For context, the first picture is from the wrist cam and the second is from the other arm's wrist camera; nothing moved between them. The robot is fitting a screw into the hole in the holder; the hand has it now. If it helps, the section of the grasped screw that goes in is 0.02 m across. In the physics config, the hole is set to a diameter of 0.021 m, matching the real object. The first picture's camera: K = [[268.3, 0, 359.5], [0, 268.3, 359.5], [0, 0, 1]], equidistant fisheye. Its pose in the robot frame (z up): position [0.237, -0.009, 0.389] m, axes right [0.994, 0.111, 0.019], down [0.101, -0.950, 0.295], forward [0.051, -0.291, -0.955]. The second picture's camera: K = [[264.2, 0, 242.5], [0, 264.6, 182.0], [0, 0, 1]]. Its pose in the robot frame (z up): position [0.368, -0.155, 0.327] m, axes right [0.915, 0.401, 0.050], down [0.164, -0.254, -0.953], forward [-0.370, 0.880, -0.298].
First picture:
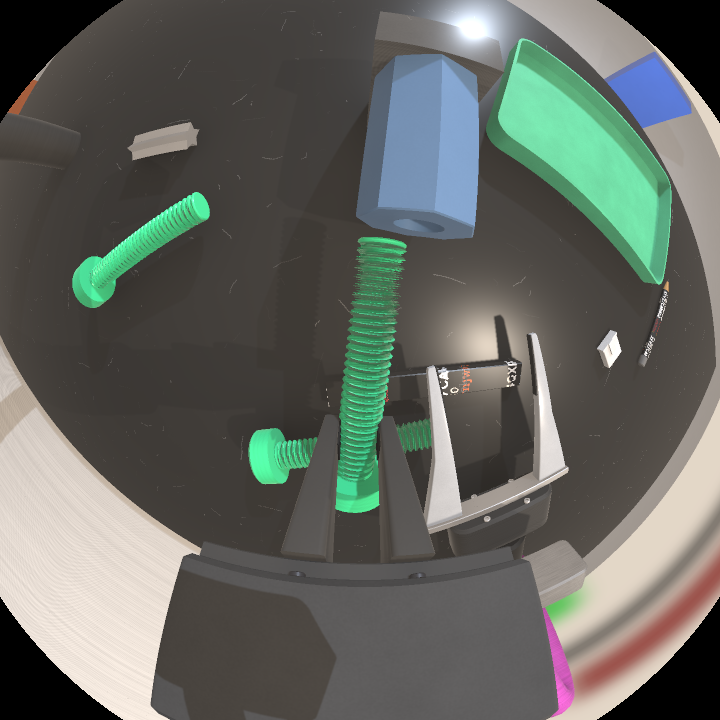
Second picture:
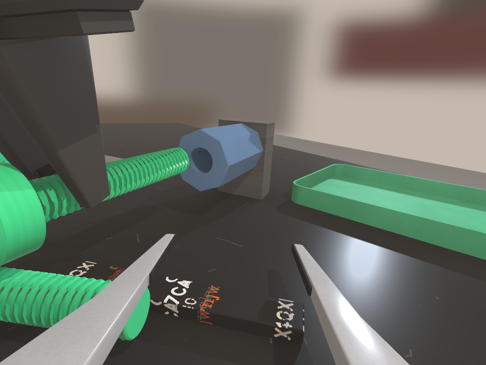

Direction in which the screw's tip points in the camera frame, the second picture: [0.40, -0.25, 0.88]
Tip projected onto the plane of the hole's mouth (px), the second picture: [185, 158]
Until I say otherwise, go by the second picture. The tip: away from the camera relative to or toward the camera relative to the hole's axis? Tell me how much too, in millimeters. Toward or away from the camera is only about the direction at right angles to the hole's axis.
Away, 12.7 mm
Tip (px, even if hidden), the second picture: [179, 160]
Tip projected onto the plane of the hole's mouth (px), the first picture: [385, 220]
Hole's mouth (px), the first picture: [419, 226]
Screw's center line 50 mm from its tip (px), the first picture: [367, 362]
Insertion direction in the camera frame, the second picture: [0.40, -0.25, 0.88]
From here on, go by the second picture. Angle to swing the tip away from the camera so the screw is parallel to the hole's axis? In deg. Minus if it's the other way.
0
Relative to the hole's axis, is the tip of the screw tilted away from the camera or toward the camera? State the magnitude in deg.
0 degrees
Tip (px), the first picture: [382, 241]
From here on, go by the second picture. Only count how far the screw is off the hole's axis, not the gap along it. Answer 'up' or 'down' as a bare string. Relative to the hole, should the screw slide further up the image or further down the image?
down
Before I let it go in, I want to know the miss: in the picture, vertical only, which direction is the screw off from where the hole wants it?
Up
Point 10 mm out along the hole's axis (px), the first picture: [416, 249]
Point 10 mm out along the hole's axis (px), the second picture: [193, 163]
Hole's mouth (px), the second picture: [200, 160]
